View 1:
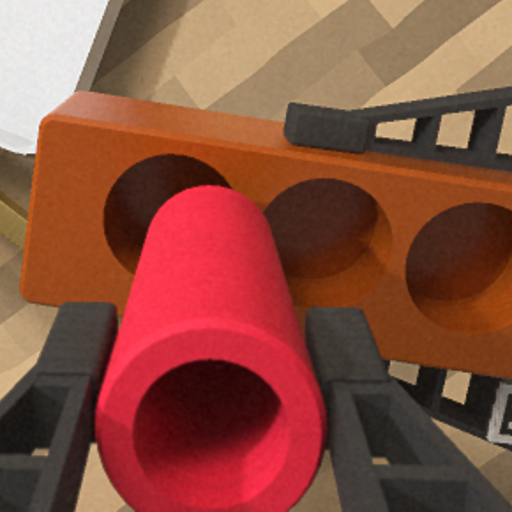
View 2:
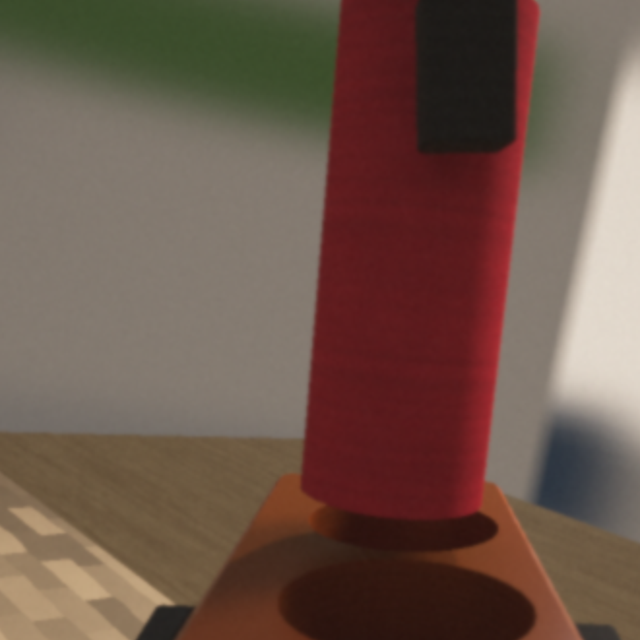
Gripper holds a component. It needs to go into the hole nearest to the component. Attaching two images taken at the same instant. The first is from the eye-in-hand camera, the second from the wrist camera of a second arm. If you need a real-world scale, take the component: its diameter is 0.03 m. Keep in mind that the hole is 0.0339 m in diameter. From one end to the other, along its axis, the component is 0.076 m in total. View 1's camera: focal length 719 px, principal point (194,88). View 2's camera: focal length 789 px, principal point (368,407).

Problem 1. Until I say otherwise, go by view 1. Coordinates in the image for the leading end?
(209,248)
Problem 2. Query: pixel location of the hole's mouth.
(171,221)
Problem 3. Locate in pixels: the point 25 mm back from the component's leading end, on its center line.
(209,287)
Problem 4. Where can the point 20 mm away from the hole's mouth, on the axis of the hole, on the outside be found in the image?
(166,251)
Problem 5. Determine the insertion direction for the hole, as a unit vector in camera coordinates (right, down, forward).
[0.03, -0.15, 0.99]
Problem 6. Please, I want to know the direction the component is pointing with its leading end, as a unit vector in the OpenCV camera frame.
[0.02, -0.09, 1.00]
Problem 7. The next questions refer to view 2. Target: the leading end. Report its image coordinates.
(390,492)
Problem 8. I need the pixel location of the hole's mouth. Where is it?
(403,521)
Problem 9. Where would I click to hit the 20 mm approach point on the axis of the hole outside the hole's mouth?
(407,411)
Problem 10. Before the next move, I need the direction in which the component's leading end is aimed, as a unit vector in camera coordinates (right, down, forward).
[-0.09, 0.99, 0.14]
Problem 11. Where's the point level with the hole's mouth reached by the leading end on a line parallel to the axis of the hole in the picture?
(389,537)
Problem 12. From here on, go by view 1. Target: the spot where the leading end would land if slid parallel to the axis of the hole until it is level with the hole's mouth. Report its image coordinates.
(209,237)
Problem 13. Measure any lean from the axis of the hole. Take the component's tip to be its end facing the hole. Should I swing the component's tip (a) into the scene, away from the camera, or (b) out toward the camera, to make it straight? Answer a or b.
b
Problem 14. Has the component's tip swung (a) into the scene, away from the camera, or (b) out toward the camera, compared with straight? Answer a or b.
a
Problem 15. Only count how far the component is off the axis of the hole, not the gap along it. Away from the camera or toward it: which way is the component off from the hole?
away
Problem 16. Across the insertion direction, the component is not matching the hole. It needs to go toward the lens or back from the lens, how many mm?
Toward the lens, 3.0 mm.
